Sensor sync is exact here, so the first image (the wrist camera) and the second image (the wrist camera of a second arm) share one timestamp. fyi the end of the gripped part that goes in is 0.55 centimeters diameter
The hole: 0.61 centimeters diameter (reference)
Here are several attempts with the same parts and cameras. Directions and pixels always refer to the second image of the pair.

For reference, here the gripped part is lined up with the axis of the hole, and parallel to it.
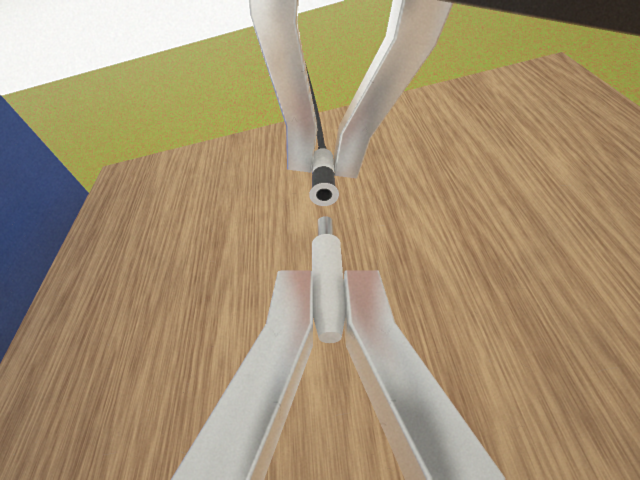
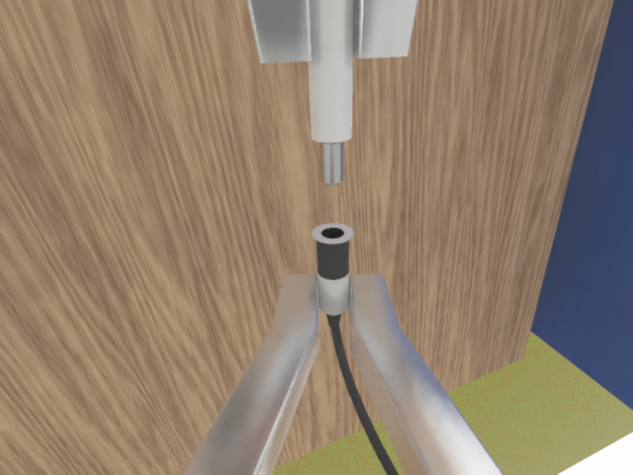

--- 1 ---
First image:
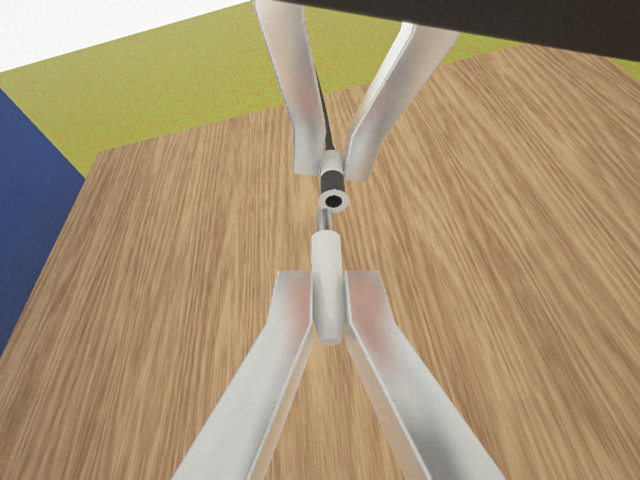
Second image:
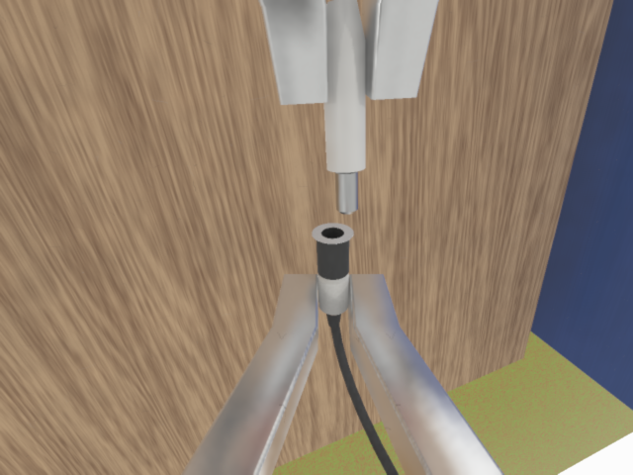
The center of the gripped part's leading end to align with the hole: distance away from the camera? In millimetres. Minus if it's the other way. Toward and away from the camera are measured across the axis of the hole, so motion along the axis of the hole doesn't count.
1
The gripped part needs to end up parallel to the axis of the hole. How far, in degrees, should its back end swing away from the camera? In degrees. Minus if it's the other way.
-6.5
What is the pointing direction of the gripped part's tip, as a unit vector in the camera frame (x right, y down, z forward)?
[0.06, 0.91, 0.40]

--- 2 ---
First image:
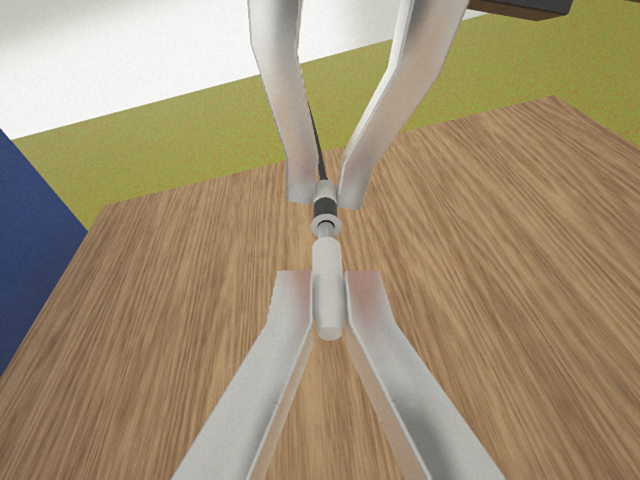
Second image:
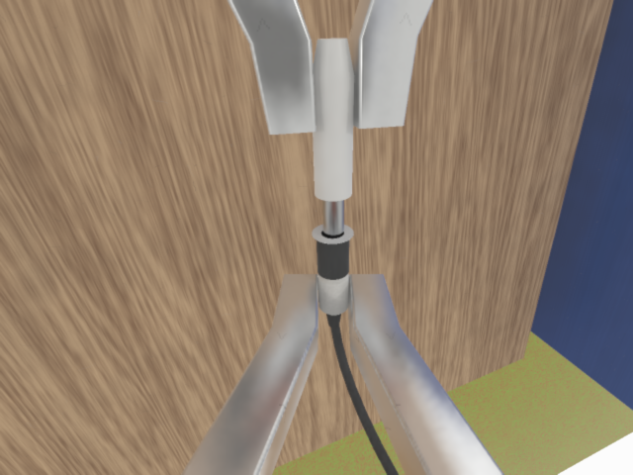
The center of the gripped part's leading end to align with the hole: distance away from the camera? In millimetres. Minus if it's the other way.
0
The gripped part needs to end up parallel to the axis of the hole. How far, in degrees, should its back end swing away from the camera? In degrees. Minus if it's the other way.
-0.2
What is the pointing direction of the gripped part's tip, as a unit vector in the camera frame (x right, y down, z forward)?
[0.03, 0.86, 0.50]
